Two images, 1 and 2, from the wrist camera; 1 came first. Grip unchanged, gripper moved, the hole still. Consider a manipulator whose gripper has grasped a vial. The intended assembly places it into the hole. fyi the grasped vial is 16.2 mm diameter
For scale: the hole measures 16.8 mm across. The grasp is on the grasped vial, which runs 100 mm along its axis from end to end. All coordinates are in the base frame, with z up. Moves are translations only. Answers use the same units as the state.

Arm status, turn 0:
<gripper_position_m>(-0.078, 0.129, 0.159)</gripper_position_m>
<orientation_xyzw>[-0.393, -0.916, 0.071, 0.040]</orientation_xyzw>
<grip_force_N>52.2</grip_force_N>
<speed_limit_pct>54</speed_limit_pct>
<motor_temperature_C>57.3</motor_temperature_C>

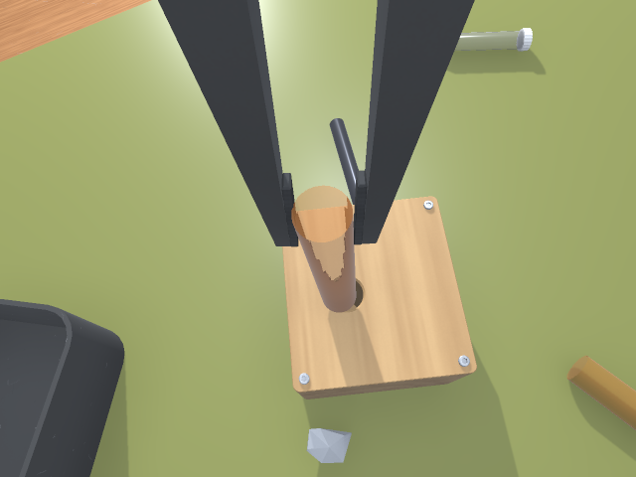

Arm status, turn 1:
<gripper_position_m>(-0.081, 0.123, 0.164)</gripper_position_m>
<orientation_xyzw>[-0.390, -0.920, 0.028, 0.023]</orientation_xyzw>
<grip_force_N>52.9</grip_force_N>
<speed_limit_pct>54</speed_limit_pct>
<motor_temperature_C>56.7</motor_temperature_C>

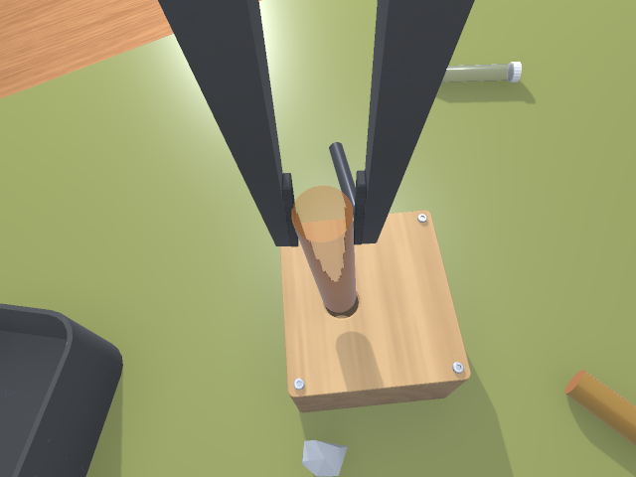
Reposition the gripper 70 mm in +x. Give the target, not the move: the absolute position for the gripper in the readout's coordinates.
(-0.011, 0.123, 0.164)
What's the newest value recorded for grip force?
52.9 N
